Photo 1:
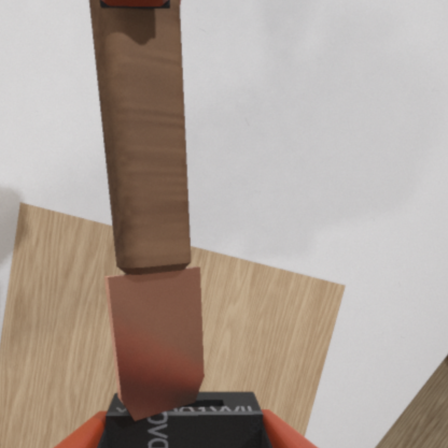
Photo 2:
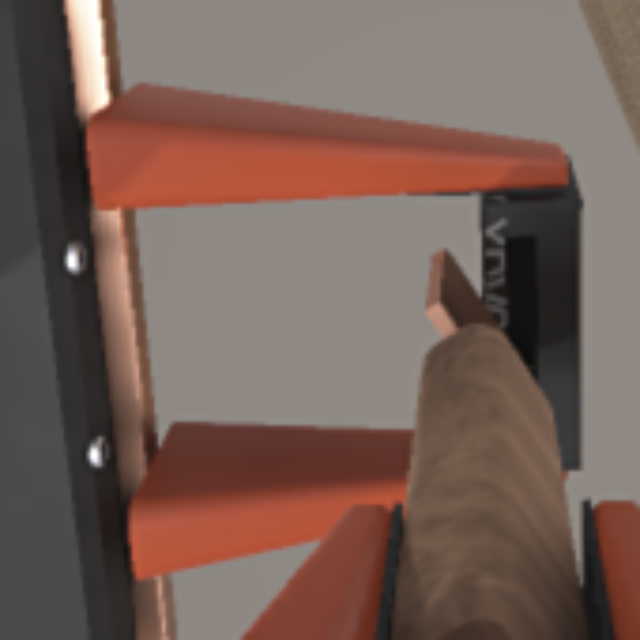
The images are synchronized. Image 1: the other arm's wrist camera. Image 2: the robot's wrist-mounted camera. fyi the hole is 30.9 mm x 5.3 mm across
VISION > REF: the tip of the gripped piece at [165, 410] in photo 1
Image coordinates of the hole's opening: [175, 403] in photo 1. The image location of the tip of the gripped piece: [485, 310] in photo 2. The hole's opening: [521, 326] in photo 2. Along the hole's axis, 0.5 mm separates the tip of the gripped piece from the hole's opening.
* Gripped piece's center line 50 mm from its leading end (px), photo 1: [152, 238]

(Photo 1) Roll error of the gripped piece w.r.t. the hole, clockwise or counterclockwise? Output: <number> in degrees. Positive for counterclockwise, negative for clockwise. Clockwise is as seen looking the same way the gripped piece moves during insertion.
31.5

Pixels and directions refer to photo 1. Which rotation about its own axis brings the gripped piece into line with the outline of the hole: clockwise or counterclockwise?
Clockwise
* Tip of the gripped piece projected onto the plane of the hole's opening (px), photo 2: [485, 309]
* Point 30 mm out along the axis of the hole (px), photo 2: [527, 390]

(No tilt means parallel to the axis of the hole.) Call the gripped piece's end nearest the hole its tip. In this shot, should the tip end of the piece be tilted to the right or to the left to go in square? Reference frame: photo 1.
It should be tilted to the left.

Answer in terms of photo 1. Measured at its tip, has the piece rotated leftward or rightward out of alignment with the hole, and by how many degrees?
Rightward, 2.5°
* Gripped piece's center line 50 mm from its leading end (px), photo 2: [488, 409]

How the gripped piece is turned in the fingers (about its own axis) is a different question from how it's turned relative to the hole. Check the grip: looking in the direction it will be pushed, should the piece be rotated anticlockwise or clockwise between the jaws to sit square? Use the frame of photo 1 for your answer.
It should be rotated clockwise between the jaws.
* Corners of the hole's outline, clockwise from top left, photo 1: [127, 400], [222, 399], [224, 406], [125, 407]
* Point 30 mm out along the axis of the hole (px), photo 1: [173, 310]

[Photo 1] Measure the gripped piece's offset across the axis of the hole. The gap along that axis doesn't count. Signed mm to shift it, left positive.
-3.2 mm

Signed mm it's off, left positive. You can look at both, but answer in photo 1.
3.2 mm
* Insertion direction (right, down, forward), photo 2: [-0.01, -0.32, 0.95]
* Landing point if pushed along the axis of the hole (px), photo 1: [165, 412]

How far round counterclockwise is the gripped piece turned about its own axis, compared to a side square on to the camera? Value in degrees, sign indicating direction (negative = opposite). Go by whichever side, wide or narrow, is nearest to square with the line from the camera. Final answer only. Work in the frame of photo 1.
27.2

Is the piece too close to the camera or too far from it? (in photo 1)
Too close

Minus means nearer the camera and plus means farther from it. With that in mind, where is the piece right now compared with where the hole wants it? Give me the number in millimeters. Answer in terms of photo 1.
-5.9 mm
